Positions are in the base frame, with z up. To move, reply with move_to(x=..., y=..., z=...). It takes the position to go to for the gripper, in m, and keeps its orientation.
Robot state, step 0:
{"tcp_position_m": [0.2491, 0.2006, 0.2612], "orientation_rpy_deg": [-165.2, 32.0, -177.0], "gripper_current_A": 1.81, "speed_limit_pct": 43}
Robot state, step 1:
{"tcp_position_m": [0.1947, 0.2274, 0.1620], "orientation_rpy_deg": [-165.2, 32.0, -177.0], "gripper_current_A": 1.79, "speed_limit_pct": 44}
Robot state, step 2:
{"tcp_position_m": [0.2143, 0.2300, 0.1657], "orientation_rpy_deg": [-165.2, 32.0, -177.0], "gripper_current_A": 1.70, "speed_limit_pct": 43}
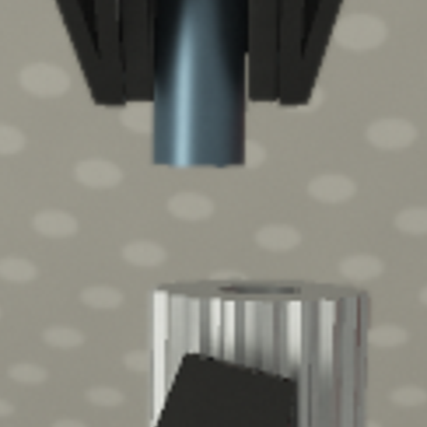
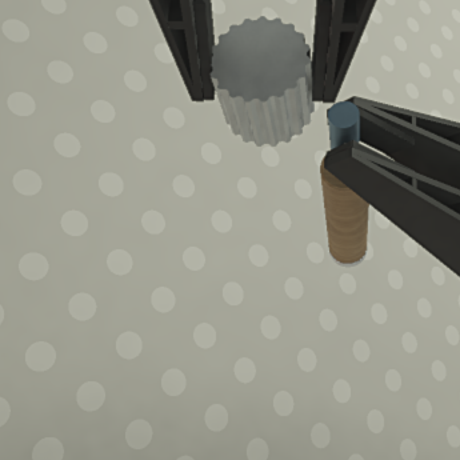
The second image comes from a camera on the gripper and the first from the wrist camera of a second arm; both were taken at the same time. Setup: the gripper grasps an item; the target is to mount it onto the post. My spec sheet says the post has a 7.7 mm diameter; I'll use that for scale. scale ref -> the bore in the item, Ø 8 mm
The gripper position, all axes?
[0.2143, 0.2300, 0.1657]
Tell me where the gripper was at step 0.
[0.2491, 0.2006, 0.2612]
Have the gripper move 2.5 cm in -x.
move_to(x=0.1893, y=0.2300, z=0.1657)
